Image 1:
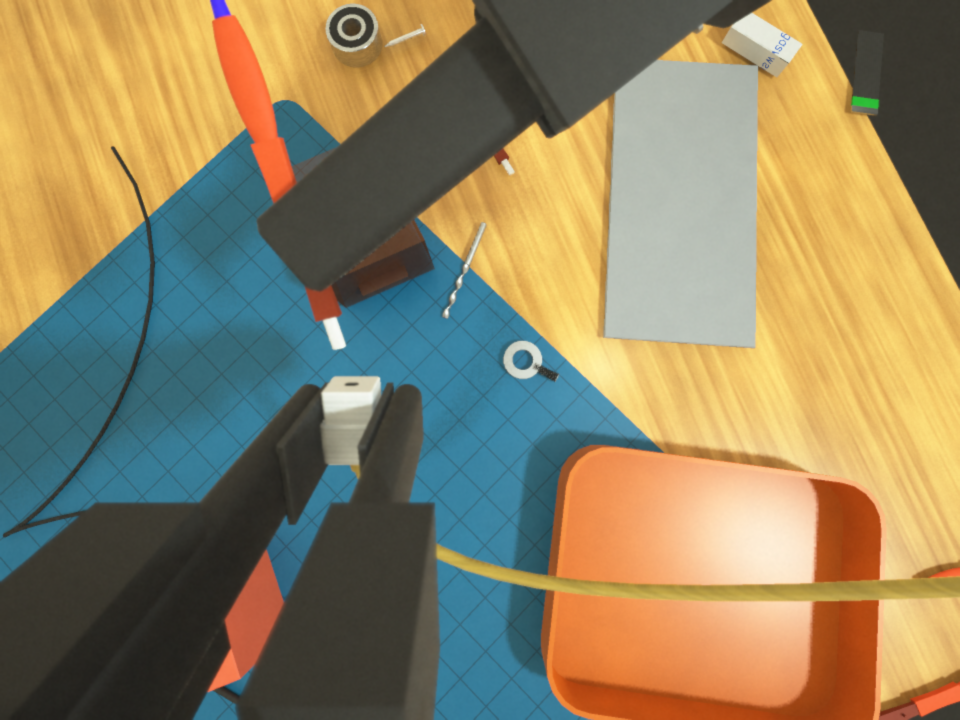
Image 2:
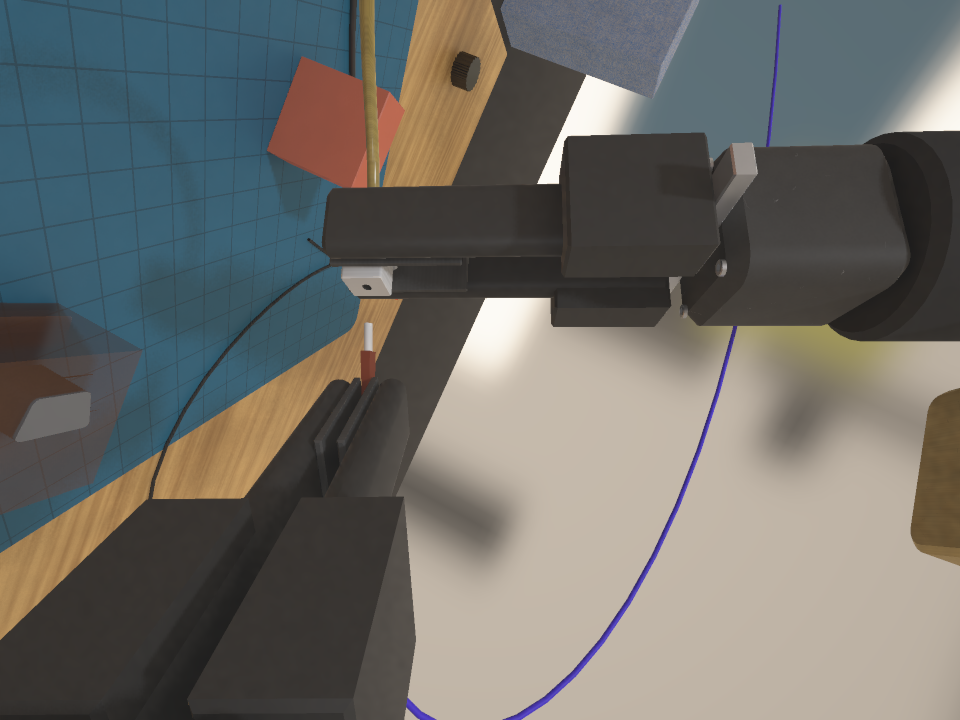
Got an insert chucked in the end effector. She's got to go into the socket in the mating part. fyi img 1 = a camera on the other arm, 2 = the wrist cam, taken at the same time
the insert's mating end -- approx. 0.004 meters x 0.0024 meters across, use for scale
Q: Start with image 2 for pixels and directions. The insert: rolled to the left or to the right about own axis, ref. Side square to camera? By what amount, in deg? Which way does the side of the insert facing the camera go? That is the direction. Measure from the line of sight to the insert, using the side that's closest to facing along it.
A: Hard to tell from this view: probably between 40° left and 1° left. A closer look or another angle would help.
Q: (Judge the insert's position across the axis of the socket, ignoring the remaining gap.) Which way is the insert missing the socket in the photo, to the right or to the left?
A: It's missing it to the right.
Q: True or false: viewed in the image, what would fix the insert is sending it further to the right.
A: False
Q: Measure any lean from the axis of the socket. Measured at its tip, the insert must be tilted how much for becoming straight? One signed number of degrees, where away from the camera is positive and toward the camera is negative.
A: +12°
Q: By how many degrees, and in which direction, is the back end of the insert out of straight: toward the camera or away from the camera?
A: 12°, away from the camera
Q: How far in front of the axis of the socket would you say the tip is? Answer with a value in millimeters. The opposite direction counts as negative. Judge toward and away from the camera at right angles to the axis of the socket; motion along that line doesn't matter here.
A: -2.1
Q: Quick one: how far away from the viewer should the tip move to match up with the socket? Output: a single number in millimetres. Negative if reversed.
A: -2.1
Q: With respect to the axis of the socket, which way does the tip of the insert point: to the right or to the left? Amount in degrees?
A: left, 4°
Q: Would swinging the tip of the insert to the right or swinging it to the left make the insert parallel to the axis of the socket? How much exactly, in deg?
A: right, 4°
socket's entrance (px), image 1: [351, 384]
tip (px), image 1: [339, 347]
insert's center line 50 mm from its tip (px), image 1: [278, 174]
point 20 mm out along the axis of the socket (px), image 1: [345, 321]
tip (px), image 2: [368, 323]
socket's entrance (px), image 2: [366, 287]
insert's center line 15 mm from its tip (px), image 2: [368, 367]
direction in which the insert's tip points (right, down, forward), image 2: [-0.01, -1.00, 0.06]
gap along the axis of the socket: 12.2 mm
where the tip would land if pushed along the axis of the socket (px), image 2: [370, 290]
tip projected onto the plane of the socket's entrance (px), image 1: [343, 385]
